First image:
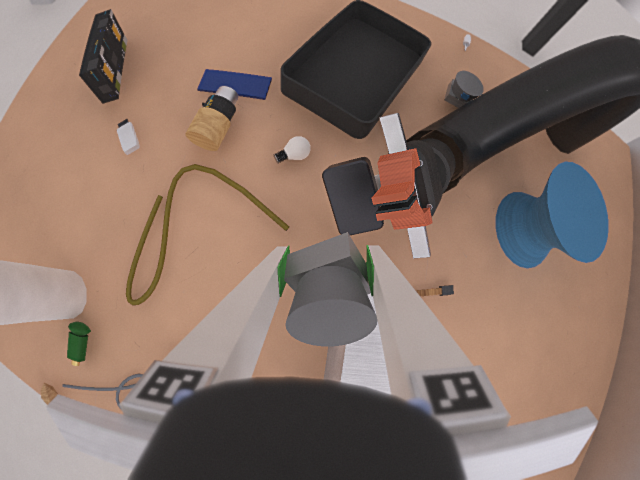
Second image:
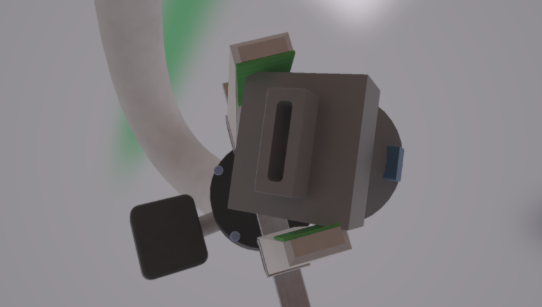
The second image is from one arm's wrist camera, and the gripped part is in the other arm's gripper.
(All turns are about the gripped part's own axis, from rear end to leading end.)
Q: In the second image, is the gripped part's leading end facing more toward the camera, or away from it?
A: Toward
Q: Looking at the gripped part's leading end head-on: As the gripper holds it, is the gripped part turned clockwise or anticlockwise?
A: Clockwise
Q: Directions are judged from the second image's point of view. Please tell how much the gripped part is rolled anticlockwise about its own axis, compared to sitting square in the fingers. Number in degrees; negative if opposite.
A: -24
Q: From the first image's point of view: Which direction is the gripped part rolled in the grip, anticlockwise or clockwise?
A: Anticlockwise
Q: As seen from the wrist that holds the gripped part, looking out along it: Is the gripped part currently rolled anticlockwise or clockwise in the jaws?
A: Anticlockwise
